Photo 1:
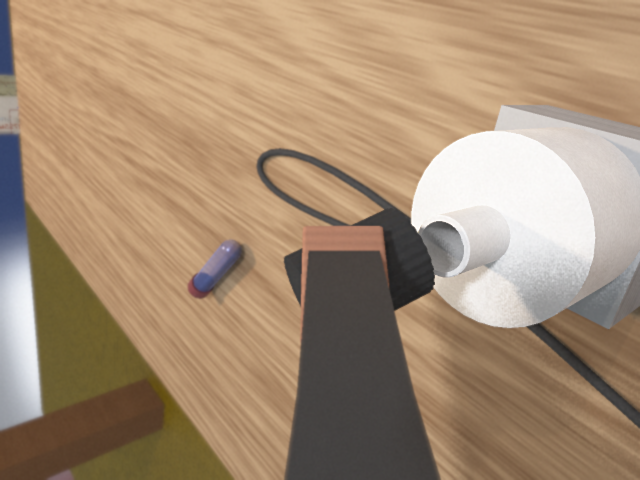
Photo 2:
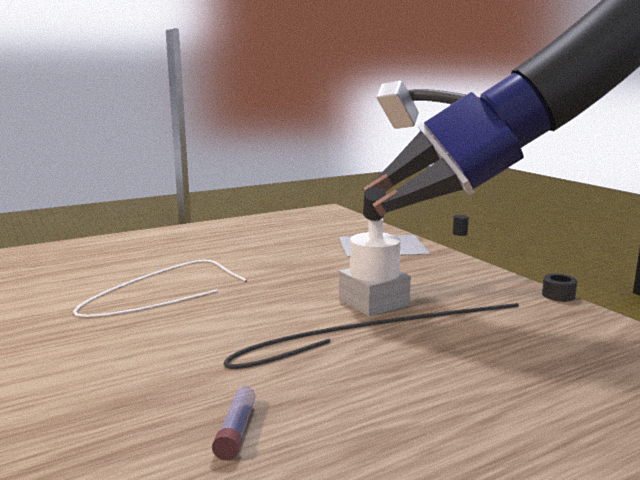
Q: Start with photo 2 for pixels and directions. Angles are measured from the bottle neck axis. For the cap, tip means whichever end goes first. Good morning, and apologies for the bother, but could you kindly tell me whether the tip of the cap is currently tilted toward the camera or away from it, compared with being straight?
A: Away

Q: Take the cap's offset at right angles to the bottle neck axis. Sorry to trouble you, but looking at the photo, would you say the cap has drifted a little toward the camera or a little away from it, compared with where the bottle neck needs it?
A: toward

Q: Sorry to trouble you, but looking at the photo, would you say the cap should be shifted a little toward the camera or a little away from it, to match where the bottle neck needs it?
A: away

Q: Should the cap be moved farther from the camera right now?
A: Yes

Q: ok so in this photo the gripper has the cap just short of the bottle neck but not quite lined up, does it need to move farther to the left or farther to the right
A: farther to the right

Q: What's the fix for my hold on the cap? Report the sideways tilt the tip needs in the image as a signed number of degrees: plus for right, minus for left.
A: 2°
